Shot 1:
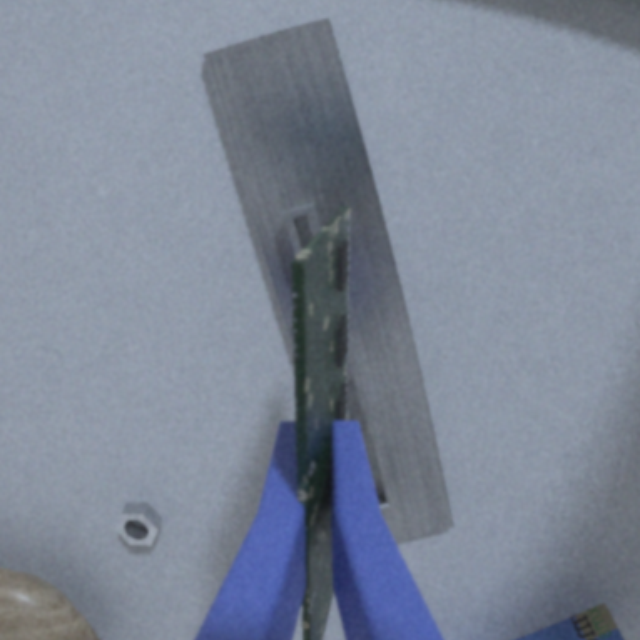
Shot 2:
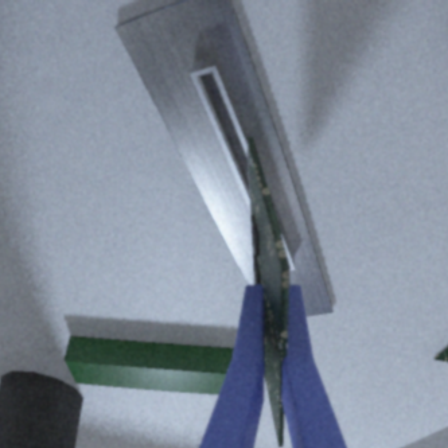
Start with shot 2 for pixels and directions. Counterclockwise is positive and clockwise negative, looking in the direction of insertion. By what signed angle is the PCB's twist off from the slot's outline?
-16°

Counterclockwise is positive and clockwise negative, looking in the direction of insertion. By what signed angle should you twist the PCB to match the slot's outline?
+16°

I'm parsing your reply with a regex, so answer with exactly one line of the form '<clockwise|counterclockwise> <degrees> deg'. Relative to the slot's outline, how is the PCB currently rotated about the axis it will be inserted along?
clockwise 16 deg

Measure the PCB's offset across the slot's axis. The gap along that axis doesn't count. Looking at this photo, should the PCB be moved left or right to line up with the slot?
It should be moved left.

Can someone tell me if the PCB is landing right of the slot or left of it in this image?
It's landing right of it.

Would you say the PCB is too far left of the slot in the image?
No

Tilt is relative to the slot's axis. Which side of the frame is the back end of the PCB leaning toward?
Right

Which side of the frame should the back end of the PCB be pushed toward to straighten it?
Left

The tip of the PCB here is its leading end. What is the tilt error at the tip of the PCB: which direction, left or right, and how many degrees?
Left, 10°

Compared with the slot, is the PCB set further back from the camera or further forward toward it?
Further back

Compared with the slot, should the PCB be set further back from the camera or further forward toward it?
Further forward

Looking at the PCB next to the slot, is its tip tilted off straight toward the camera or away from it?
Its tip is tilted off away from the camera.

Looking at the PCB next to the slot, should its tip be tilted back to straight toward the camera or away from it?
Its tip should be tilted back toward the camera.

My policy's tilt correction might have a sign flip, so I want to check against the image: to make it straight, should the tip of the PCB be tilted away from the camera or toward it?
The tip should be tilted toward the camera.
